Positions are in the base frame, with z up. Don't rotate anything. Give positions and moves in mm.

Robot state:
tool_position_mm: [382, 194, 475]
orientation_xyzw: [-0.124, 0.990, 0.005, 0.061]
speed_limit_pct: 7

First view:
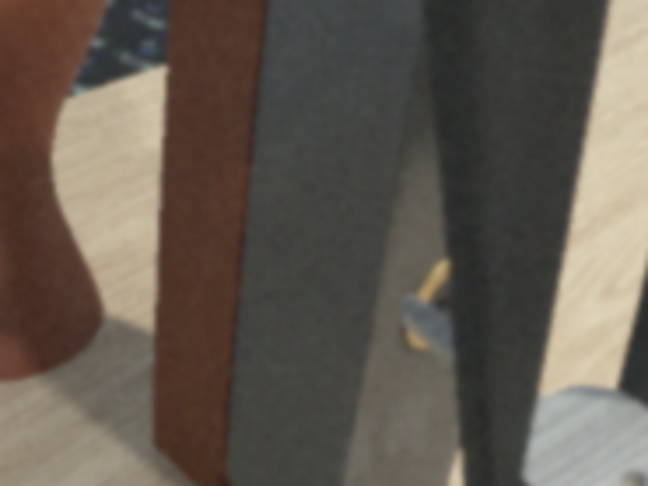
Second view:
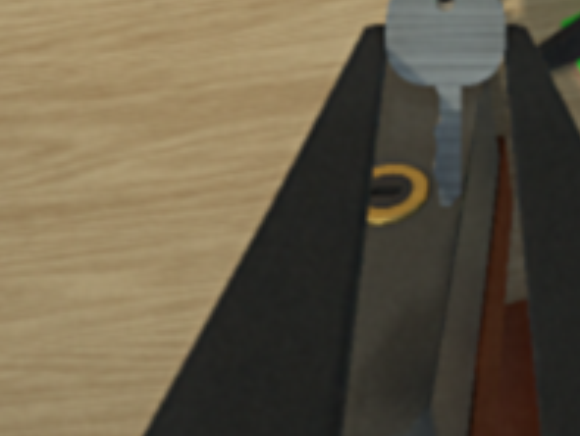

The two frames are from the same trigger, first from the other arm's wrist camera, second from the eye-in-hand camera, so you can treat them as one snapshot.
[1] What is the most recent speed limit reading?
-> 7%
